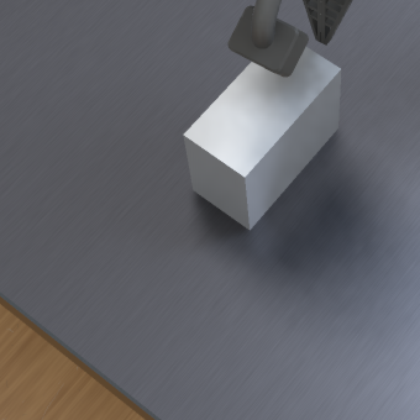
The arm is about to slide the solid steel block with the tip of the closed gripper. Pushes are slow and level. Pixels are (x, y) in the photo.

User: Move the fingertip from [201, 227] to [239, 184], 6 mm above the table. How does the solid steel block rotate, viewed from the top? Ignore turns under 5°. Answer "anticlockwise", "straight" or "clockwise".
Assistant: straight
